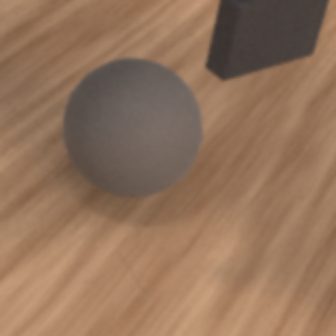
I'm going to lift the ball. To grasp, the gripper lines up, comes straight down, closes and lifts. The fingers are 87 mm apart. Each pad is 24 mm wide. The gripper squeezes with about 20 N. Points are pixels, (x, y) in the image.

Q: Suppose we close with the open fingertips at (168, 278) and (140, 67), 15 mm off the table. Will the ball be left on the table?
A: No
